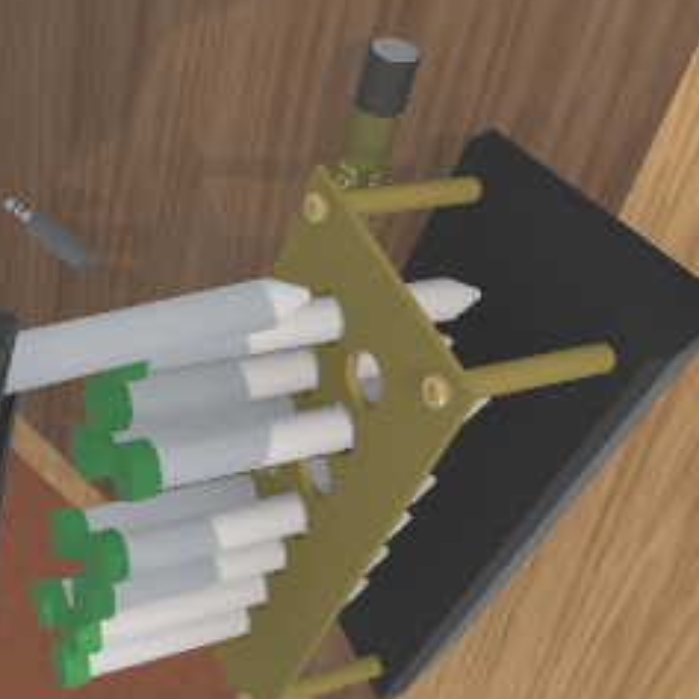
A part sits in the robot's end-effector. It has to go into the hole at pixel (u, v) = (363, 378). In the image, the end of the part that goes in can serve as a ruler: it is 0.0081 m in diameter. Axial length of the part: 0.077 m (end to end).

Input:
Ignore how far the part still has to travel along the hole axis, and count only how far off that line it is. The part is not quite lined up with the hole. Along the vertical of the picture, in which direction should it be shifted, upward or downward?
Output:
Downward
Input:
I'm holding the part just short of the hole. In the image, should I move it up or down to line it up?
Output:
down
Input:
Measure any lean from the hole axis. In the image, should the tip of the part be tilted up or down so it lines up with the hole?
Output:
down
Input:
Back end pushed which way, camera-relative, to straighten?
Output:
Away from the camera.
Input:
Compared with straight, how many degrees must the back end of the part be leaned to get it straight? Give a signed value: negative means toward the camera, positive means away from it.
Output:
+5°
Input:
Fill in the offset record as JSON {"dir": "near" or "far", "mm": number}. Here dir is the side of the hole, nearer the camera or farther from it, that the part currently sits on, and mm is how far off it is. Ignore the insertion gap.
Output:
{"dir": "near", "mm": 12}
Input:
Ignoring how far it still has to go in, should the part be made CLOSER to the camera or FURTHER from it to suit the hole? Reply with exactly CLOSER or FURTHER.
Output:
FURTHER
